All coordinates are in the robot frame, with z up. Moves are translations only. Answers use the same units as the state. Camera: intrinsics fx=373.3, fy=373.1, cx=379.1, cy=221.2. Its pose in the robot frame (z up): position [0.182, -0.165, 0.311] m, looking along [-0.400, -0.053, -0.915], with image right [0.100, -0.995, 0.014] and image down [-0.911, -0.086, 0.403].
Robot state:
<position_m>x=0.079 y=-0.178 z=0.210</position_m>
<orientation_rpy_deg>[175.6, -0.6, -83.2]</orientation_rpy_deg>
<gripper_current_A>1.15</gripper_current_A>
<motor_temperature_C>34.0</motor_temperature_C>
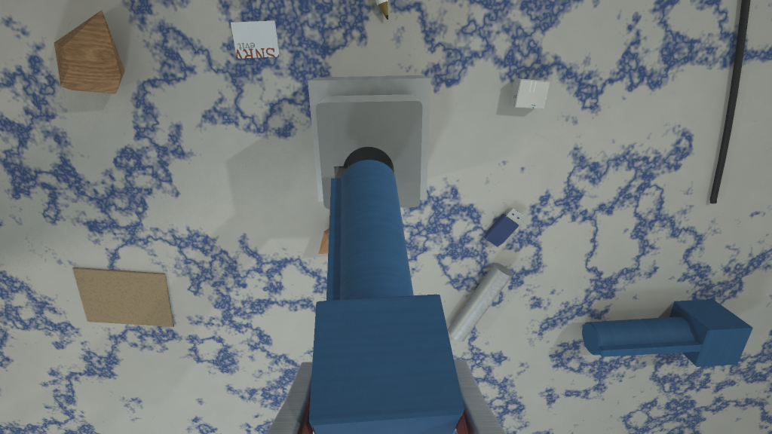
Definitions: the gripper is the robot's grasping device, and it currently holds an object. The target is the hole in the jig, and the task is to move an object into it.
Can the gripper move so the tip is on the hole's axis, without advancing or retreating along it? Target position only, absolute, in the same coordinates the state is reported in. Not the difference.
x=0.079 y=-0.178 z=0.210
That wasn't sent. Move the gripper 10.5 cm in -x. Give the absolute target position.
x=-0.026 y=-0.178 z=0.210
